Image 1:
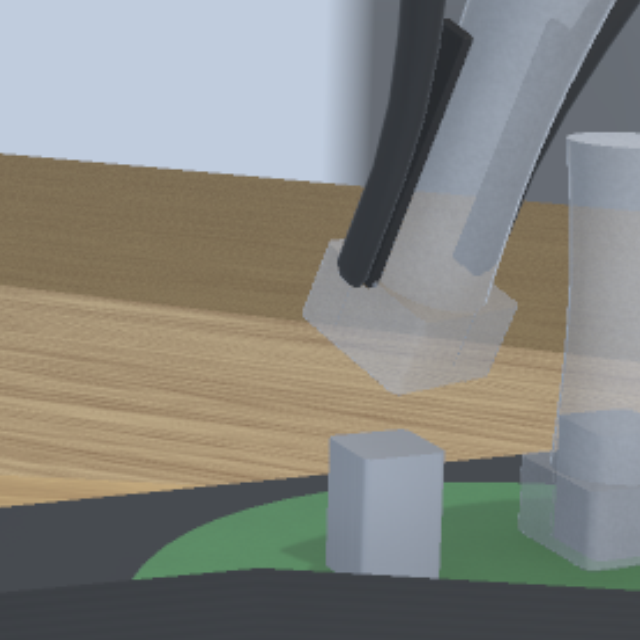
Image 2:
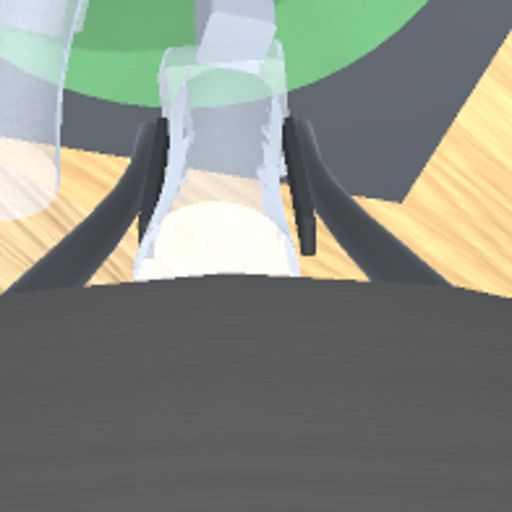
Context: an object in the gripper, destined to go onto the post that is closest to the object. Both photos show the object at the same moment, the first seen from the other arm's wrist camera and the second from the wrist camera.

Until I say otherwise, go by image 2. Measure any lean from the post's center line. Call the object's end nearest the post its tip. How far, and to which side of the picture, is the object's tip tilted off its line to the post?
2° to the right
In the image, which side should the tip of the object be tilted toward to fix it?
Left
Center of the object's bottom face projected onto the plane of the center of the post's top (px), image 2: x=225, y=49
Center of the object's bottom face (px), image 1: x=394, y=345
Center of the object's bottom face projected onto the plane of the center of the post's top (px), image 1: x=390, y=439
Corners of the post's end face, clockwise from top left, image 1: x=326, y=436, x=406, y=428, x=448, y=452, x=366, y=460
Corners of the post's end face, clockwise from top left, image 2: x=211, y=10, x=278, y=24, x=258, y=74, x=194, y=62
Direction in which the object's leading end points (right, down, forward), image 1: [-0.32, 0.85, 0.42]
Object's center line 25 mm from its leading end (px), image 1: x=453, y=202
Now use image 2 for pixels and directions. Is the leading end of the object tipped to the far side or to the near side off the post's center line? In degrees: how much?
24° to the far side
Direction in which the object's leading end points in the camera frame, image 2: [0.02, -0.35, 0.94]
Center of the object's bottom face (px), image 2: x=227, y=98
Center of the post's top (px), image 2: x=235, y=43
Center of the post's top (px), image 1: x=386, y=444
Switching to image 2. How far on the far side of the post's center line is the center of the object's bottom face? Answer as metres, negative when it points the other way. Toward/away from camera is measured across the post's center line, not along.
0.0013
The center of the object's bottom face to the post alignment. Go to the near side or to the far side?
Near side
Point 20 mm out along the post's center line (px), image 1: x=391, y=313
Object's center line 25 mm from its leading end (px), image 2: x=224, y=149
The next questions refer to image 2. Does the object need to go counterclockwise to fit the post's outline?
No
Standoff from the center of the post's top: 0.0146 m
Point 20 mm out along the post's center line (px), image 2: x=240, y=112
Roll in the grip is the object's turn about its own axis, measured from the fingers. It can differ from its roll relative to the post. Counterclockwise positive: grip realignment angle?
-4°
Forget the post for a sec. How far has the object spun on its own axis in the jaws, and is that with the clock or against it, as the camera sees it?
4 degrees against the clock
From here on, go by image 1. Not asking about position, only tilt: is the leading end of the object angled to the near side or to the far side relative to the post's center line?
Far side
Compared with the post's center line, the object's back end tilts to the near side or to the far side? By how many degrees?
15° to the near side
